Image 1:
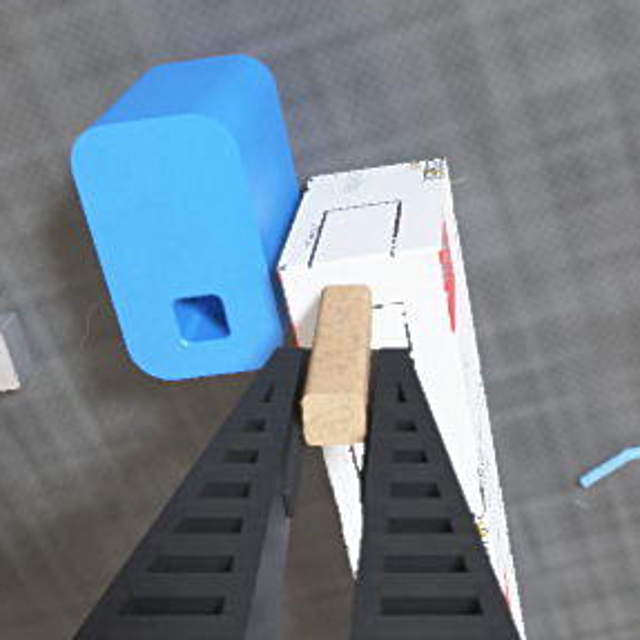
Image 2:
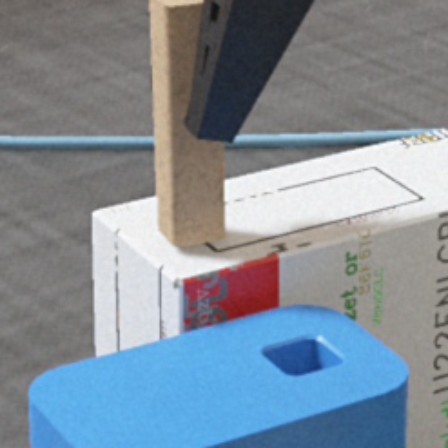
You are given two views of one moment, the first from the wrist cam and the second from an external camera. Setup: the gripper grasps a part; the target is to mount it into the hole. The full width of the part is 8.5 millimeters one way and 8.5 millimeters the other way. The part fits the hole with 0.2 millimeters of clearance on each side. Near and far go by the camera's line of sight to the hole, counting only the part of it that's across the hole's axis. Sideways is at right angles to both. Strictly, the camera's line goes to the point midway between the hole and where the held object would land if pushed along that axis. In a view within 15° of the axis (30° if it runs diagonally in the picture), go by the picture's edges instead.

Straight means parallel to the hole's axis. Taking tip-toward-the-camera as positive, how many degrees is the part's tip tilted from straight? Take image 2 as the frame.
2.3 degrees
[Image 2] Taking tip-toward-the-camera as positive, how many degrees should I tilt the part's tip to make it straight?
-2.3 degrees
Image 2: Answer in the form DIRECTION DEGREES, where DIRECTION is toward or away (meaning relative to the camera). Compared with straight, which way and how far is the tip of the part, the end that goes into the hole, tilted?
toward 2.3
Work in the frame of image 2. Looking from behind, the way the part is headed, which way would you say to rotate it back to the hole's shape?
Counterclockwise.
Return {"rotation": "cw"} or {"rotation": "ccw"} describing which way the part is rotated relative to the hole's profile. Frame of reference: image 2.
{"rotation": "cw"}
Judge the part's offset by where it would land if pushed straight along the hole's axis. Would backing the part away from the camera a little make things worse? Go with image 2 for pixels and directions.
Yes
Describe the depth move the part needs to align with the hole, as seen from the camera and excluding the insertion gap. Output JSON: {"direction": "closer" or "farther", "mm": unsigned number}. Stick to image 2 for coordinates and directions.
{"direction": "closer", "mm": 23.2}
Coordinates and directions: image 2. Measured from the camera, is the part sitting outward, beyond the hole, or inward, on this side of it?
Outward
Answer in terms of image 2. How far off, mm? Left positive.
15.9 mm
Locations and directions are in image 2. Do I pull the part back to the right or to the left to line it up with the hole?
right
